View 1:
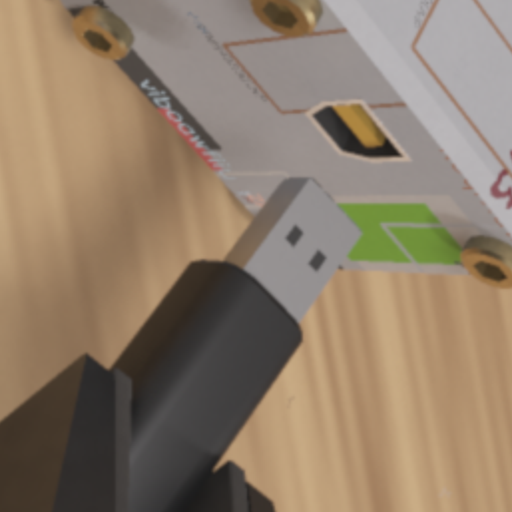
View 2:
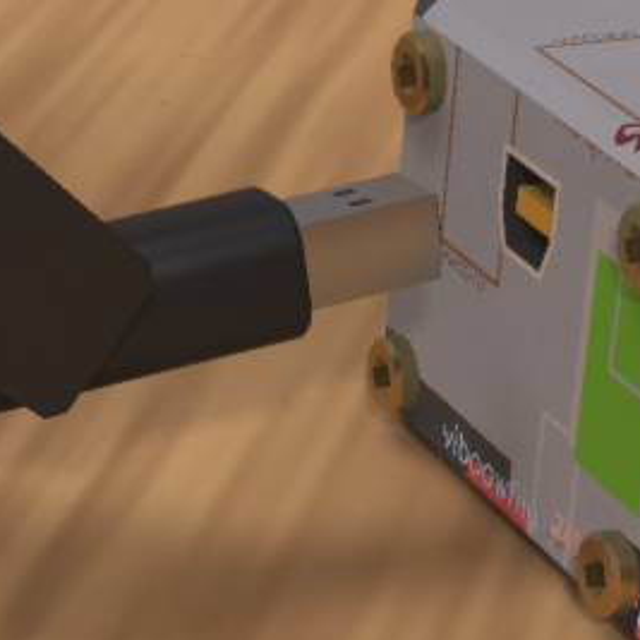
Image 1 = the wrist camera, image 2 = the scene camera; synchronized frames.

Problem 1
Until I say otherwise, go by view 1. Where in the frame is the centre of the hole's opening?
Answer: [354, 131]

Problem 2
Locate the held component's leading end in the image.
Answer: [316, 203]

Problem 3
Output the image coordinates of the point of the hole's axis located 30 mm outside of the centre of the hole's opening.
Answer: [222, 381]

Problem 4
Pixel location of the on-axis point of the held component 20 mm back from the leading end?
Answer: [200, 364]

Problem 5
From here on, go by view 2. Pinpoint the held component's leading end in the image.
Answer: [423, 226]

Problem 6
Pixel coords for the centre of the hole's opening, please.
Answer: [527, 214]

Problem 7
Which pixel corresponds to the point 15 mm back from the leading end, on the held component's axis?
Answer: [248, 269]

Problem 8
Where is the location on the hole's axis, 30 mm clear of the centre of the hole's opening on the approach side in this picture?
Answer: [184, 256]

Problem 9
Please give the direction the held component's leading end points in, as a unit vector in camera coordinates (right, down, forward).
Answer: [0.94, -0.27, 0.22]

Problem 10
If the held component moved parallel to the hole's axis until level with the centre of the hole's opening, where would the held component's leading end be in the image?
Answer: [527, 213]

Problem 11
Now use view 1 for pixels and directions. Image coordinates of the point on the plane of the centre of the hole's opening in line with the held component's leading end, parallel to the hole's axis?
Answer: [354, 131]

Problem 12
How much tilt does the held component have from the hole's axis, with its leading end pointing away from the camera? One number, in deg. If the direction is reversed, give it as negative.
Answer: -4.5

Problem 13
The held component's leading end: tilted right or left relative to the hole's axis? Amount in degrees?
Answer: 7.5 deg right

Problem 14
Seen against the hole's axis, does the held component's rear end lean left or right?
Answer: Left

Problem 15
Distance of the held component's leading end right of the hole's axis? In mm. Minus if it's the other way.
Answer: 0.0

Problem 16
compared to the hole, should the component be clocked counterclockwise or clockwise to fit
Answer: clockwise

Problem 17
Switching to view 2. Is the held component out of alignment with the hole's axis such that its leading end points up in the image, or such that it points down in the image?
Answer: Up

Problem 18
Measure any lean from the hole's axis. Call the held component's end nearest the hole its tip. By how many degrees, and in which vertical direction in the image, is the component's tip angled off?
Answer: 6.3° up
